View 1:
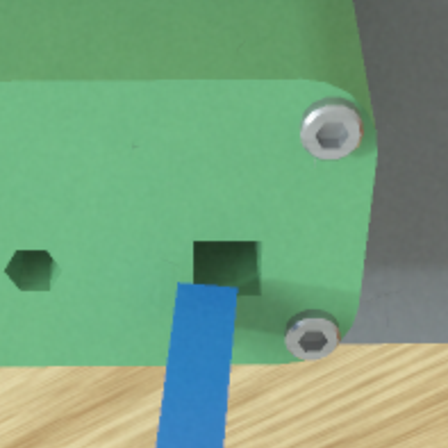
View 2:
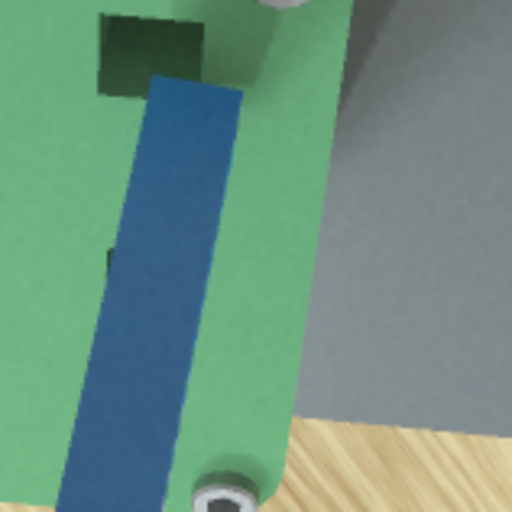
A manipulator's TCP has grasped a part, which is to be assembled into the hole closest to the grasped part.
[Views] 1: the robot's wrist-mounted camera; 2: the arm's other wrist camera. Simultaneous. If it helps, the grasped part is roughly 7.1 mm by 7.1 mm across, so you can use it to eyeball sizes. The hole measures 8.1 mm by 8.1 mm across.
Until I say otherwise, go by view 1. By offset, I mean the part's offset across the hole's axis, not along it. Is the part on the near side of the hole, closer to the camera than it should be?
No
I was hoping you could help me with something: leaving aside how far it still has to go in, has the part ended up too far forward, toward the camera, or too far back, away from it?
back
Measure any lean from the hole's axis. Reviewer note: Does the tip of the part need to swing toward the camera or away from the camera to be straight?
The tip needs to swing 4° toward the camera.
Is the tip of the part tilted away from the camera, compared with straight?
Yes
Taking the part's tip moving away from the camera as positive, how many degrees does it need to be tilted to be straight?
-4°
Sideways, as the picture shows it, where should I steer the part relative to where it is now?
Further right
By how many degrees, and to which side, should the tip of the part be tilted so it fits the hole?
5° to the left
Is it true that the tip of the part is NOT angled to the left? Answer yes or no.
yes
